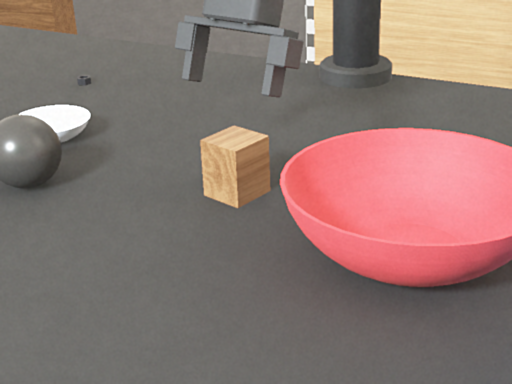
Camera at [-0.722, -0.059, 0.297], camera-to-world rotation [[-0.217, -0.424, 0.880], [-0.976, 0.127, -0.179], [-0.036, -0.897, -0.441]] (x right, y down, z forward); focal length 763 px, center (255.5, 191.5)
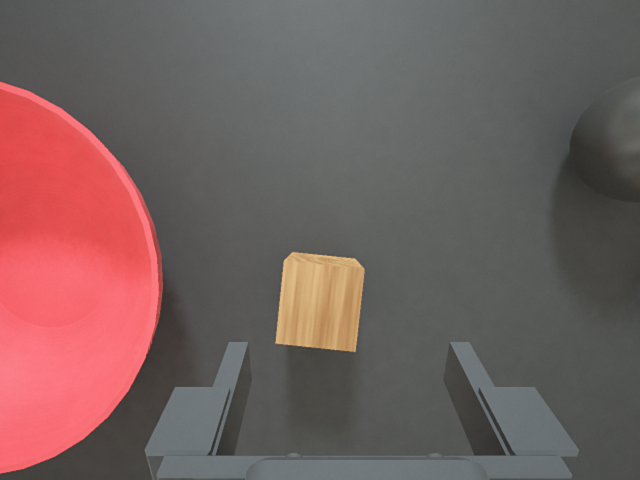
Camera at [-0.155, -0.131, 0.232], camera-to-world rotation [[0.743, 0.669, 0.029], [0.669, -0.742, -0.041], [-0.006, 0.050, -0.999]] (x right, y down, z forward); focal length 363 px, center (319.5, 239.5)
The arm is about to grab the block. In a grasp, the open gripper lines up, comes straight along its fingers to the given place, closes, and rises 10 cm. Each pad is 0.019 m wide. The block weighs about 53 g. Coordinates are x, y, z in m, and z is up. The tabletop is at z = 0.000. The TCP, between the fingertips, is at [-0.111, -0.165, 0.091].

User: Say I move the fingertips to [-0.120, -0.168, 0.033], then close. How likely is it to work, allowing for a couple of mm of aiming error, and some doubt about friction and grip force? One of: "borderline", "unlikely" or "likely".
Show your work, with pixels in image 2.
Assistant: Open fingertips: [254, 313] and [393, 313]
Their height above the table: 0.033 m
Way in: clear.
The fingers overlap it by 0.023 m from their tips.
Width at the pads: 0.041 m
Once gripped, the pads press on it head-on.
Weight: about 53 g
Center of mass: [320, 296]
The pads can hold that.
Answer: likely
